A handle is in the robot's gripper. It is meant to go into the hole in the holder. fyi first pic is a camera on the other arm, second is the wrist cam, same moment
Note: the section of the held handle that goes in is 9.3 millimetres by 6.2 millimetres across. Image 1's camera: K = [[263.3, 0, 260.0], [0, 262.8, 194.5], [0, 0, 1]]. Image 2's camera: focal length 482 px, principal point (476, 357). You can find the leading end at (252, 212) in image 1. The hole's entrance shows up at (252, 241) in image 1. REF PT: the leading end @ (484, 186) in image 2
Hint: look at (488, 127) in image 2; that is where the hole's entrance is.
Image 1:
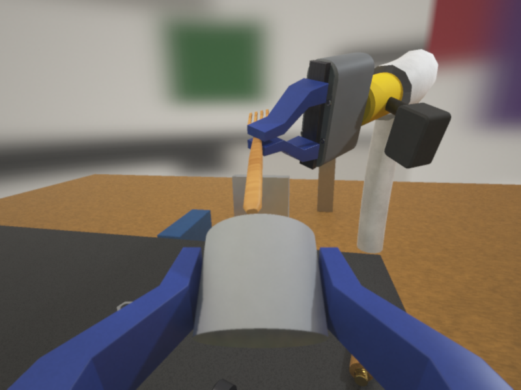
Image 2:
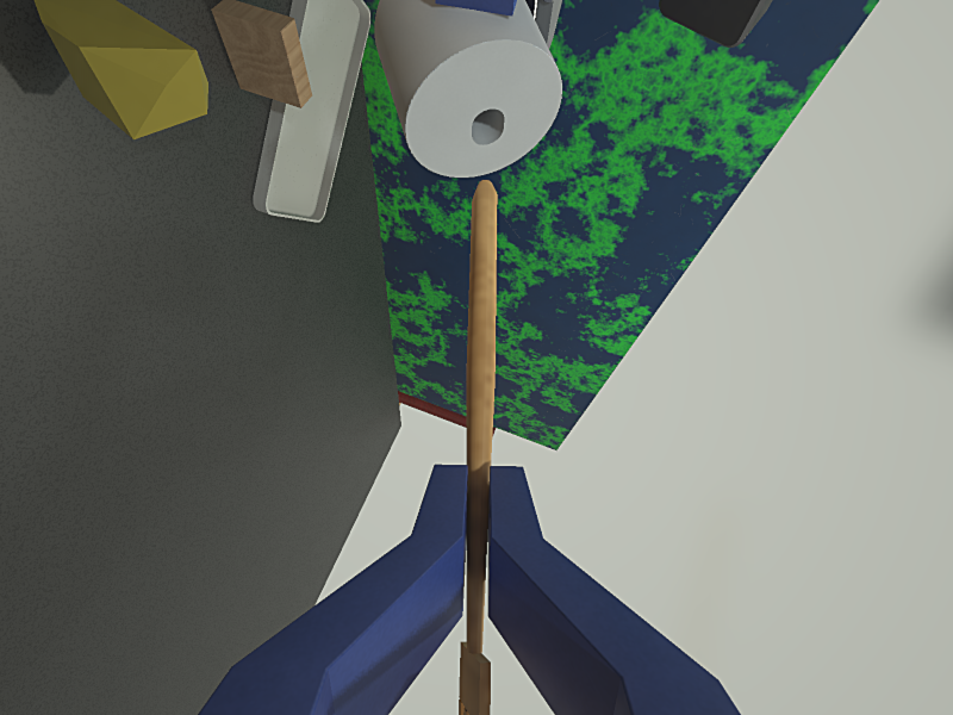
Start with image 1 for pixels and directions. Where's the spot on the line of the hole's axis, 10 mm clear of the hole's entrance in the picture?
(252, 220)
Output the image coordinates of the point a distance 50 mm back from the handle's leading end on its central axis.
(255, 162)
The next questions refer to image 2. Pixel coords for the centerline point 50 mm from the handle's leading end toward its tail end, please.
(480, 356)
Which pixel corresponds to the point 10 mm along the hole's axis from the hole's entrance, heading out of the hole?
(498, 154)
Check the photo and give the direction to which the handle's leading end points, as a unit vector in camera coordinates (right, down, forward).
[0.02, -0.94, 0.35]
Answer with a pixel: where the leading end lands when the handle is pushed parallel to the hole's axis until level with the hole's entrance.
(465, 135)
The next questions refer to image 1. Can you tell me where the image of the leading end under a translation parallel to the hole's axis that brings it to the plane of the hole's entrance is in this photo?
(251, 247)
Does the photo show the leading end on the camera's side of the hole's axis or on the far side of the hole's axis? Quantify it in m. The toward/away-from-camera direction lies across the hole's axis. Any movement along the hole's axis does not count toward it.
Far side, 0.007 m
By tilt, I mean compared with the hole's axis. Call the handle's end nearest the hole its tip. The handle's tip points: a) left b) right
a
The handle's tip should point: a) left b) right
b
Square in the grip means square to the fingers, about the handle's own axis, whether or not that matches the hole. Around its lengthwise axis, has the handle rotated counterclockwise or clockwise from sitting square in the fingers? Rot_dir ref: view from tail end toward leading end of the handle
Clockwise
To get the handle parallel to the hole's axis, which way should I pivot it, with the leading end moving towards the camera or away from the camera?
Away
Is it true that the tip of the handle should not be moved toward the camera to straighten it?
Yes
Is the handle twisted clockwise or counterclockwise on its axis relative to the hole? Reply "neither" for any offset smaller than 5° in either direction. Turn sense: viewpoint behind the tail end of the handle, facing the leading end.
Clockwise
